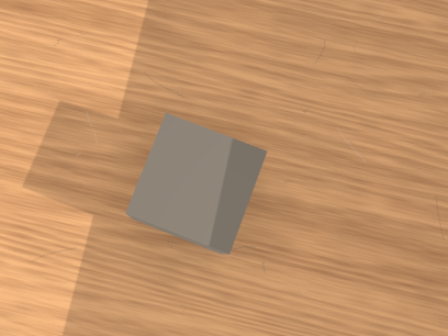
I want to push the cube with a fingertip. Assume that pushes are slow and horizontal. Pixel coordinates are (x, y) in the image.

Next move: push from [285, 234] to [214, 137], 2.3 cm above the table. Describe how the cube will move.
It slides, and turns counterclockwise by about 40° (seen from above).

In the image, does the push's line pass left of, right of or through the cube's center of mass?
Right of it

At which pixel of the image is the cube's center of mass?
[195, 187]

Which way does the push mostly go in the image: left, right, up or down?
up
